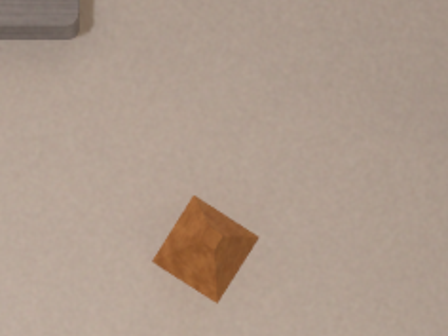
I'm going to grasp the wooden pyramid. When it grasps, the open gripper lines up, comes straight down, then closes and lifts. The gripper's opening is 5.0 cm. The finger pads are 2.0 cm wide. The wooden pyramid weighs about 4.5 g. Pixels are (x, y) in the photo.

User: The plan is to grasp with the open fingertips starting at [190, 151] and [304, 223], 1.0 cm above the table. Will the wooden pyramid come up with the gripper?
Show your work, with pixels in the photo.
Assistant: Way in: clear.
Between the pads: nothing. They close 0.7 cm to the side of it.
Answer: No
